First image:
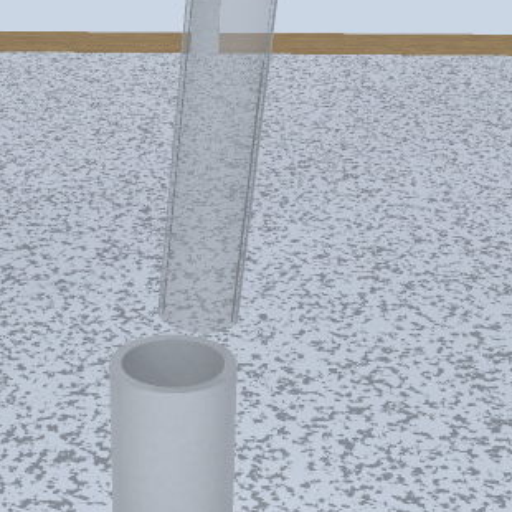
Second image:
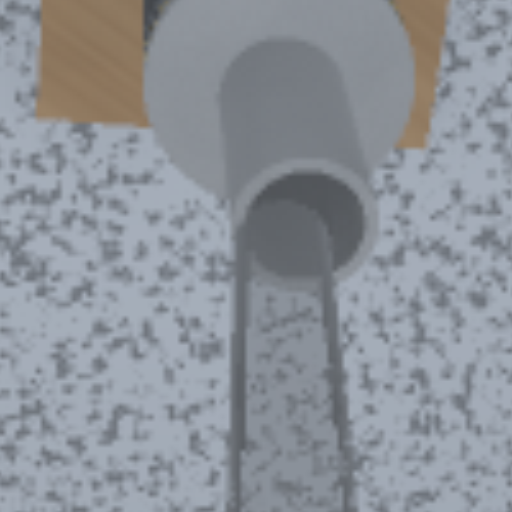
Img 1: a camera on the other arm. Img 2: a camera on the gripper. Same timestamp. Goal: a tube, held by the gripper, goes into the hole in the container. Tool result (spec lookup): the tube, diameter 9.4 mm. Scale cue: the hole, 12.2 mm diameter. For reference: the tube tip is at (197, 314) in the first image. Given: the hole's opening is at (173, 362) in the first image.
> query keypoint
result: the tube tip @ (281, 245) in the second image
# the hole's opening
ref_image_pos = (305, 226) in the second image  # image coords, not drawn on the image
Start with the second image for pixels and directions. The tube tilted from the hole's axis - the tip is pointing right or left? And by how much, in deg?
right, 1.8°
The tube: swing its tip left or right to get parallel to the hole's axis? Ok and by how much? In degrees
left, 1.8°
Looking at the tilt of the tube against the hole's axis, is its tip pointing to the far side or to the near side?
far side
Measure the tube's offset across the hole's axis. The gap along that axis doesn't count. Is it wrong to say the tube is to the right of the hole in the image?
Yes
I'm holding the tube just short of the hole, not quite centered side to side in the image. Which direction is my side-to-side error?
Leftward.
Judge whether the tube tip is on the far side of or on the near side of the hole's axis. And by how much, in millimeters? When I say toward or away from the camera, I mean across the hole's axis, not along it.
near side, 2 mm
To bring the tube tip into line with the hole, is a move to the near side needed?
no
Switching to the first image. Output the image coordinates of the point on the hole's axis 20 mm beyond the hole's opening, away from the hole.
(173, 202)
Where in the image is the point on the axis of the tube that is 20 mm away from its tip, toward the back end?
(215, 151)
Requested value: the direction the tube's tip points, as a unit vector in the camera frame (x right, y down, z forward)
[-0.07, 0.89, 0.44]
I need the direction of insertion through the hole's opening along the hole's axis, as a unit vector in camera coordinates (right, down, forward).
[0.01, 0.91, 0.41]
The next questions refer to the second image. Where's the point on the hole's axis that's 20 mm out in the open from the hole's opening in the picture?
(322, 336)
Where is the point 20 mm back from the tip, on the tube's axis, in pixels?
(286, 346)
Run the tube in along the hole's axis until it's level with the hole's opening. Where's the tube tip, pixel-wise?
(277, 216)
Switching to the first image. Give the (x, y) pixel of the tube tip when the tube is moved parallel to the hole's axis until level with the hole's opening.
(197, 358)
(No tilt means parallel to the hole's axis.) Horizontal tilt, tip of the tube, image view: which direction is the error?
Left
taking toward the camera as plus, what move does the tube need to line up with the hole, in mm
+1 mm
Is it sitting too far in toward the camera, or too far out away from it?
Too far out away from it
